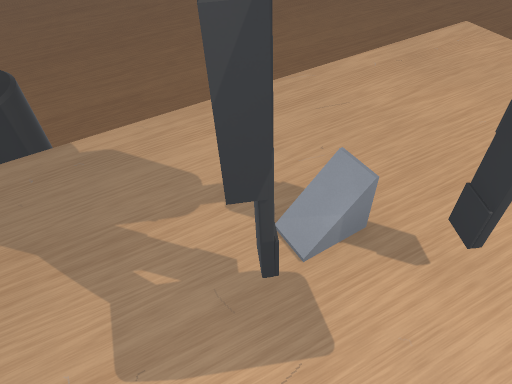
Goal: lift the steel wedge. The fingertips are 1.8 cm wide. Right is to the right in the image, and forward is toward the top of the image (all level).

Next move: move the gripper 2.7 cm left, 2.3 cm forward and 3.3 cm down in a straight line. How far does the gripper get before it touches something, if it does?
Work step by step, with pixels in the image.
Path of the gripper's tip: [367, 246] to [301, 249]
Height above the table: 2.2 cm to -1.1 cm
After 3.4 cm, a finger hits the table at [237, 273].
Answer: About 3.4 cm
